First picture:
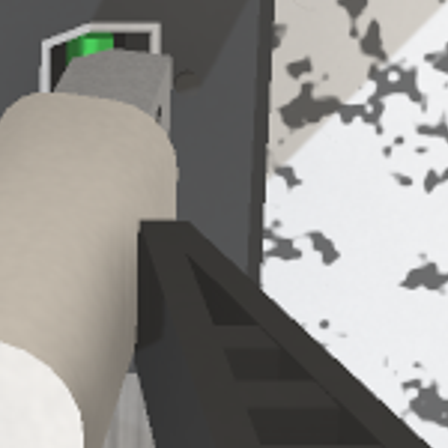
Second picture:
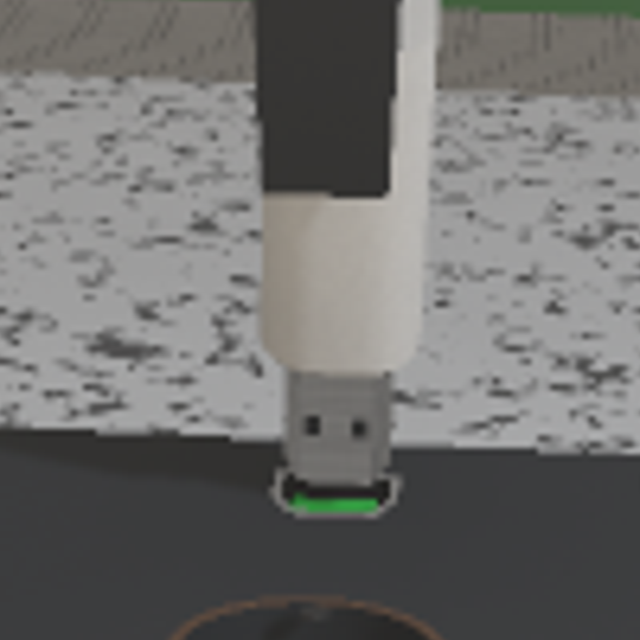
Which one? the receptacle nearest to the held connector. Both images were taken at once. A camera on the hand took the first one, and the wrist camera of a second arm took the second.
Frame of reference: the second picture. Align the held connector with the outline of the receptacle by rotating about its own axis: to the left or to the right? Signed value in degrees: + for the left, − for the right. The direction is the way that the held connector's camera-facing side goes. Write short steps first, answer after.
Across its tip, its midline runs from (285, 451) to (389, 458)
Matched to the receptacle, that would run from (285, 451) to (389, 458)
So it's rolled about 0°
Answer: 0
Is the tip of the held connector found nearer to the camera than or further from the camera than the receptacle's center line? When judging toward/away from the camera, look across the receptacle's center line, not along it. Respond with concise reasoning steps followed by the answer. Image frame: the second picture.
The second picture: tip at (337, 454), receptacle at (334, 494)
The first picture: tip at (121, 99), receptacle at (99, 83)
Let g be the gap along the axis, d the offset away from the second picture's camera, and s the offset to the right in the second picture
s ≈ 0.1 mm
In the second picture it looks 3.0 mm out along the axis: 0.93 g + 0.36 d = 3.0
In the first picture it looks 1.1 mm across the axis (right is positive): 0.97 d - 0.26 s = 1.1
Solving: g = 2.8 mm, d = 1.2 mm
Answer: further
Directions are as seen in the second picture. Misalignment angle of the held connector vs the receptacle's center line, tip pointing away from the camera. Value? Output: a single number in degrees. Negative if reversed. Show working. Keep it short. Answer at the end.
If it were straight, the held connector would be seen about 70° from end-on
It's seen about 50° from end-on
Its rear end leans 70 - 50 = 20° nearer to the camera, so its tip points further from the camera
Answer: 20
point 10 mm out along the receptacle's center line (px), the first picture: (118, 142)
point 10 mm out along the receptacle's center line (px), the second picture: (337, 369)
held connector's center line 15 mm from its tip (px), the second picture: (342, 296)
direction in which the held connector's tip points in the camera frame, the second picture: [-0.11, 0.84, 0.53]
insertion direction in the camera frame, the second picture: [-0.06, 0.97, 0.22]
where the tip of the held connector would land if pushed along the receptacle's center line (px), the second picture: (336, 488)
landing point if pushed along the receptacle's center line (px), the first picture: (115, 84)
